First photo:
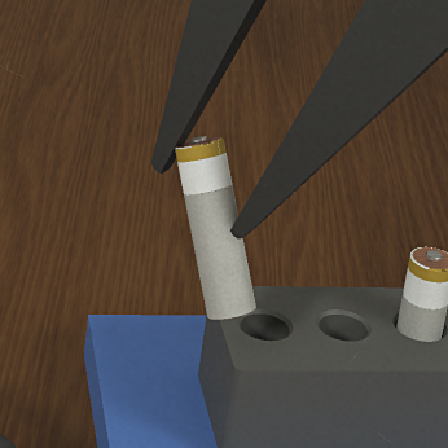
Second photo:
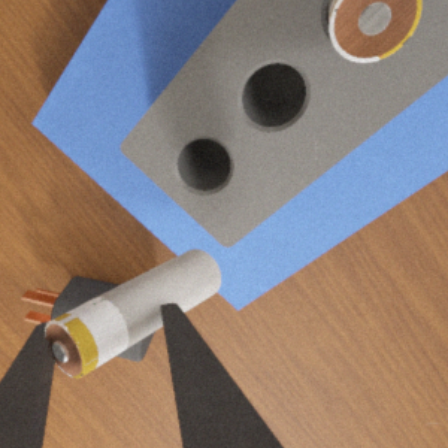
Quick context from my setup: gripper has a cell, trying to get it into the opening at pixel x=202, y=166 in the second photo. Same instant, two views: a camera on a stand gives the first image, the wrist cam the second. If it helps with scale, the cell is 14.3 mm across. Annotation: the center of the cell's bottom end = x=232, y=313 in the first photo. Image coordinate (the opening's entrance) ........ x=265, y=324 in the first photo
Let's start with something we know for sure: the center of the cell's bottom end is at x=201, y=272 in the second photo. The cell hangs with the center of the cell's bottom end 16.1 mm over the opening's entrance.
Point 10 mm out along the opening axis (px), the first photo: x=269, y=296
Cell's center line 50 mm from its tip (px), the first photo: x=198, y=142
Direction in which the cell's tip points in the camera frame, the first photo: [0.19, 0.98, -0.03]
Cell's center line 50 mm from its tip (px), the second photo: x=63, y=350
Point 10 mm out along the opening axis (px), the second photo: x=195, y=180
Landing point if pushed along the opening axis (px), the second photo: x=211, y=245
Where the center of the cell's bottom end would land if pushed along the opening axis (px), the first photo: x=224, y=361
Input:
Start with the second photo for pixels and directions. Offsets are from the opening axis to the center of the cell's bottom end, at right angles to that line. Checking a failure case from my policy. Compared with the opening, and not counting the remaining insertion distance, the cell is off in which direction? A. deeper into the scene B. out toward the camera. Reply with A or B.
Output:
A
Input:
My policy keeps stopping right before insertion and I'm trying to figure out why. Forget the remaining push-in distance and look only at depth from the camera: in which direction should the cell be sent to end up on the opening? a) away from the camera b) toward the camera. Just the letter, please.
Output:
b
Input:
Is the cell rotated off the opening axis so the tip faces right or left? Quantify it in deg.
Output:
Right, 26°
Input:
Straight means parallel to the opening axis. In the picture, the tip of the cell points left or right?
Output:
right
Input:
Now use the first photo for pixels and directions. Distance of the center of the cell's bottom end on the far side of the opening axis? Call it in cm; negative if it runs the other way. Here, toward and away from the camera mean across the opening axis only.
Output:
-2.29
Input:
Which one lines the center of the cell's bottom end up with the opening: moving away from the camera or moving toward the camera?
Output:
Away
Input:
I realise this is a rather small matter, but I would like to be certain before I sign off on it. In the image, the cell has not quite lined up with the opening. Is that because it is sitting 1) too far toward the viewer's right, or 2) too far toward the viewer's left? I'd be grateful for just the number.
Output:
2
